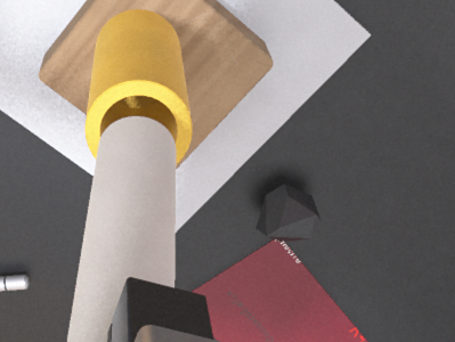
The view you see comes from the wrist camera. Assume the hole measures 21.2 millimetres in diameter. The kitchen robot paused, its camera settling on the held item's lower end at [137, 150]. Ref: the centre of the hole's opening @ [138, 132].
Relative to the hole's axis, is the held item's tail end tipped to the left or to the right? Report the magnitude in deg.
Left, 2.7°
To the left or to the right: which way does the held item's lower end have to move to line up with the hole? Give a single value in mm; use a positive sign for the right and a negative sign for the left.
0.4
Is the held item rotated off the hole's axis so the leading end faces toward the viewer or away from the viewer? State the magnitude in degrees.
Toward, 5.9°
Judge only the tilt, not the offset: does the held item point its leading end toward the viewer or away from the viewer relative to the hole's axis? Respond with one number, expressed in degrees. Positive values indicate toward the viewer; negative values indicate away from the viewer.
5.9
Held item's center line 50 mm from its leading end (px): [126, 275]
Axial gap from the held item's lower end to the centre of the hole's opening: 11.3 mm
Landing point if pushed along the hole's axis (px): [136, 132]
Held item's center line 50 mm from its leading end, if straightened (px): [137, 255]
